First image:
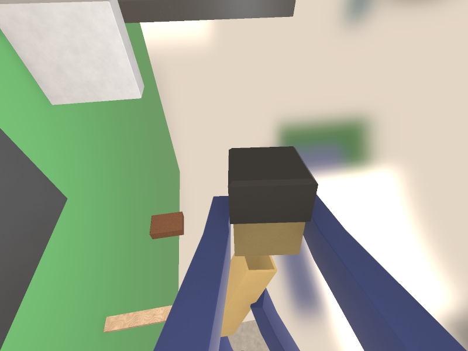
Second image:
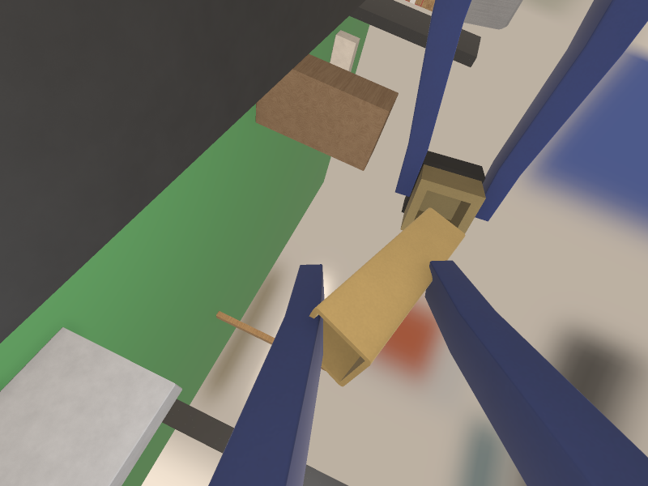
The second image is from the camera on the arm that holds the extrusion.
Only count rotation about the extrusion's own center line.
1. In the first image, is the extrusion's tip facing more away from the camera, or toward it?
toward
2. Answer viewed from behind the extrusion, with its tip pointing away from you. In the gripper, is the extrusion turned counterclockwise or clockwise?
clockwise
